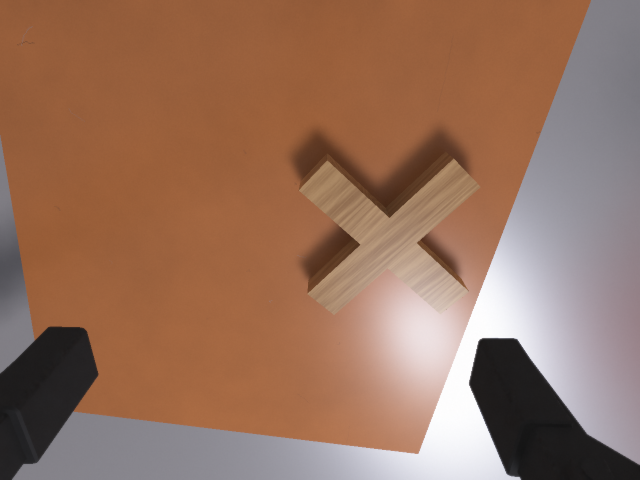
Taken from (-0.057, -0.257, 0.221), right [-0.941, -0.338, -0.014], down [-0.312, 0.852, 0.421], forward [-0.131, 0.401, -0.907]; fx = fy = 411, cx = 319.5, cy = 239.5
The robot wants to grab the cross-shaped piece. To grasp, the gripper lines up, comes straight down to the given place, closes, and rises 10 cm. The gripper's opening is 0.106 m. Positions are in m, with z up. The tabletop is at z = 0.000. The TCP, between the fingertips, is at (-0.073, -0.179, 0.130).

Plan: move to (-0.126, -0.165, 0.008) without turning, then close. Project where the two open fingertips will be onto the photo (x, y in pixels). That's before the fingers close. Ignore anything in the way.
(292, 255) and (474, 259)

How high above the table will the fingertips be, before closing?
0.008 m

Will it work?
Yes.

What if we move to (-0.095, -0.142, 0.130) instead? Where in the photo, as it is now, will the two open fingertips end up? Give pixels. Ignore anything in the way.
(151, 456) and (479, 465)

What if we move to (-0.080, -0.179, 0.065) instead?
(188, 254) and (437, 260)
